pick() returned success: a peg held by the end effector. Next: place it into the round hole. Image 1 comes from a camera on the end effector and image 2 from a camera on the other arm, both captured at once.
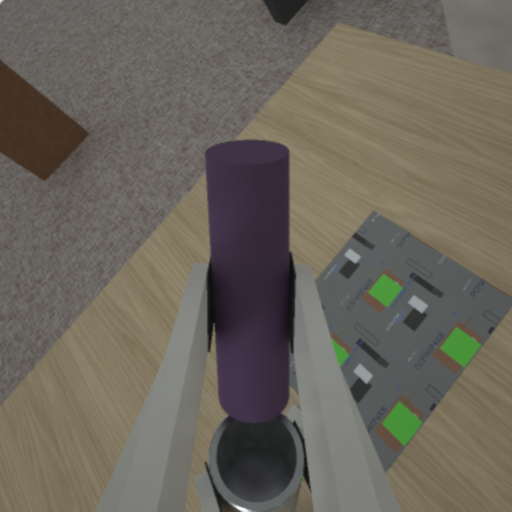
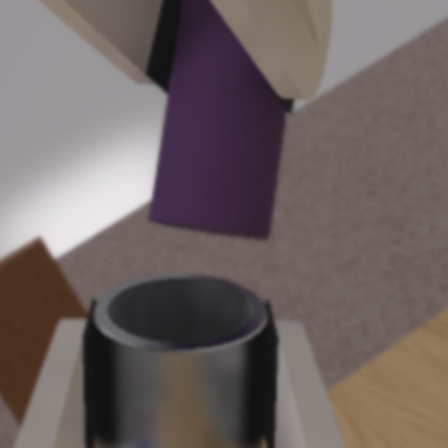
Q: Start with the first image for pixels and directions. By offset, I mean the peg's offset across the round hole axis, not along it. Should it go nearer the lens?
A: Yes
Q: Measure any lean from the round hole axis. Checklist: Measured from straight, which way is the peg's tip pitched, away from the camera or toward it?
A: The tip is pitched 25° toward the camera.
